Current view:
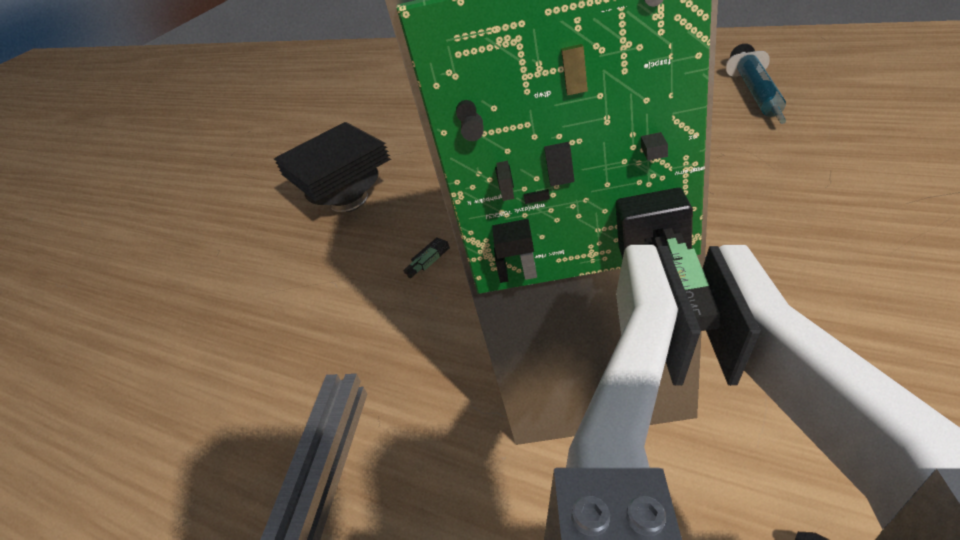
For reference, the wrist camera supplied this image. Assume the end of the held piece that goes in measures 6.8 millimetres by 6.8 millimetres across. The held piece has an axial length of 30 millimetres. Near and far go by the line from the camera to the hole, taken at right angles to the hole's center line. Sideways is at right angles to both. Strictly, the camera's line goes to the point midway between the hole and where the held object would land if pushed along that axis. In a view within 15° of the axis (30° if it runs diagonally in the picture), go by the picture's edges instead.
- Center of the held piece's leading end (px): (668, 237)
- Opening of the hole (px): (658, 239)
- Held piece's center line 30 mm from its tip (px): (698, 324)
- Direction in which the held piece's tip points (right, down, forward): [-0.01, -0.69, 0.72]
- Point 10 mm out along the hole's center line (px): (668, 263)
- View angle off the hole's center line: 41°

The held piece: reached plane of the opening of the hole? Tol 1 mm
Yes
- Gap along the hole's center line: 0.9 mm
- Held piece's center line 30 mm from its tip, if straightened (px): (704, 318)
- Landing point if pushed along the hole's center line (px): (667, 235)

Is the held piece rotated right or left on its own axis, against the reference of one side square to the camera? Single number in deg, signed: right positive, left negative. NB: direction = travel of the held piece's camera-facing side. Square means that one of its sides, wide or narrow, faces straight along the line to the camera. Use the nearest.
12

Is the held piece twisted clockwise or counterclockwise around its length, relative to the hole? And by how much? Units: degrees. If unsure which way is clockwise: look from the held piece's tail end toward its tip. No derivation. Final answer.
Counterclockwise, 3°

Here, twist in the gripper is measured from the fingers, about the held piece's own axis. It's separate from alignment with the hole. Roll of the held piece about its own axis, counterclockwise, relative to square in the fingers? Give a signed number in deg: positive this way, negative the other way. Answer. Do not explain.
14

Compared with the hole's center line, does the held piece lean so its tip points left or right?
Right

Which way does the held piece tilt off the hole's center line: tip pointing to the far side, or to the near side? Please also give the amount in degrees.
Near side, 2°

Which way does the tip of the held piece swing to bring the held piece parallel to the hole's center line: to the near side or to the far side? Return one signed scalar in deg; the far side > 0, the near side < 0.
2
